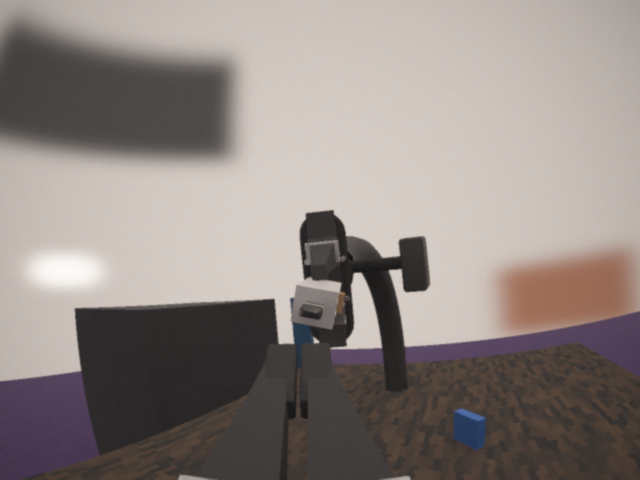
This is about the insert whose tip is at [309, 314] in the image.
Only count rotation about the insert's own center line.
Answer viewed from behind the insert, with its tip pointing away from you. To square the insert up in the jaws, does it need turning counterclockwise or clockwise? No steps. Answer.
Clockwise
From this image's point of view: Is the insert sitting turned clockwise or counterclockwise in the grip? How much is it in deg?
Clockwise, 15°
